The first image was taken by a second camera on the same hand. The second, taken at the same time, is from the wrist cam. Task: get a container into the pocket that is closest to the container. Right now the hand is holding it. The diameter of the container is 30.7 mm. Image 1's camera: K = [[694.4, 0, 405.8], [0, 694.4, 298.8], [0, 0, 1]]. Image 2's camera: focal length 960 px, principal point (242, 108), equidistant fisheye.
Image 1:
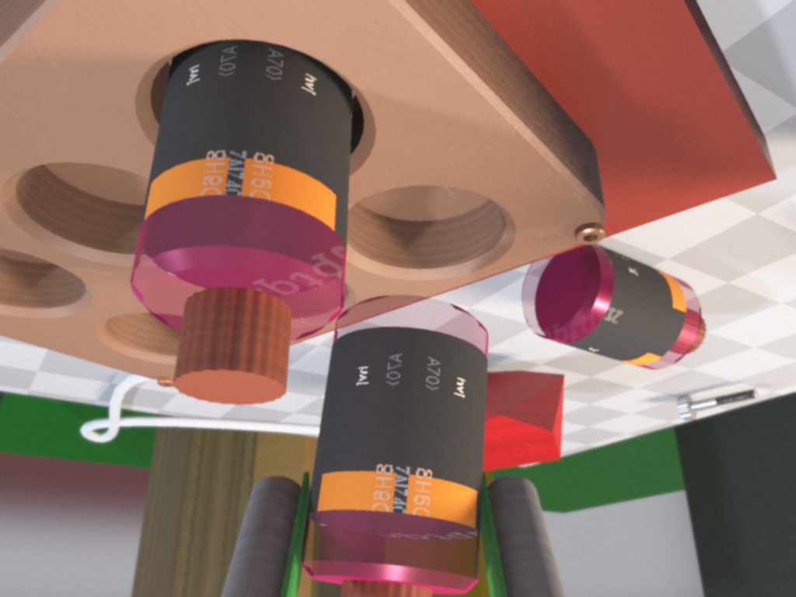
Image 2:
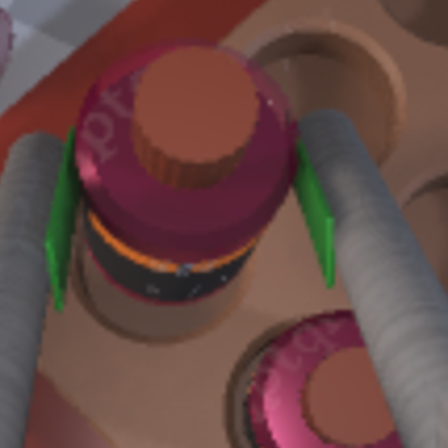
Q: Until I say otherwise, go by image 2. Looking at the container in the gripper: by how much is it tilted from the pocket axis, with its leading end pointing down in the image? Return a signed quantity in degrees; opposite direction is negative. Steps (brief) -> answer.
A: Leading end at (168, 224)
50 mm back along its center line: (190, 133)
If it were straight, that would be at (153, 135)
The difference has a component of 3.5 px up in the image
At about 7.16 px/mm, that's 3.5 / 7.16 = 0.5 mm
Its back end leans asin(0.5 / 50) = 1° that way, so its leading end points down in the image
=> 1

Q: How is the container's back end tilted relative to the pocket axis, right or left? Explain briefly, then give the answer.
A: Leading end at (168, 224)
50 mm back along its center line: (190, 133)
If it were straight, that would be at (153, 135)
The difference has a component of 36.5 px right
At about 7.56 px/mm, that's 36.5 / 7.56 = 4.8 mm
Its back end leans asin(4.8 / 50) = 6° that way, so its leading end points left
=> Right

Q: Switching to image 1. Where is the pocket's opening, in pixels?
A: (423, 238)

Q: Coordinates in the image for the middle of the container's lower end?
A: (412, 324)

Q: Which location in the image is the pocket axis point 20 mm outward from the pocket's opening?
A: (425, 324)

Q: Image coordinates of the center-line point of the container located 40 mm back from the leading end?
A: (392, 531)

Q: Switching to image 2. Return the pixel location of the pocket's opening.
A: (160, 249)

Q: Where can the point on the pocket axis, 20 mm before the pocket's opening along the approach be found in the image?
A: (154, 225)

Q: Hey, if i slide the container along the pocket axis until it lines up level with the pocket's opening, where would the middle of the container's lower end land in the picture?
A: (173, 248)

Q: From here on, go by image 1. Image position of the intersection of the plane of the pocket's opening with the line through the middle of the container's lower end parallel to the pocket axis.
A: (411, 238)

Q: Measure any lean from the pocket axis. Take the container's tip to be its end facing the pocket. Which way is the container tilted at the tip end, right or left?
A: Right

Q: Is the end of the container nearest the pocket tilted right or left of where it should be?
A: right
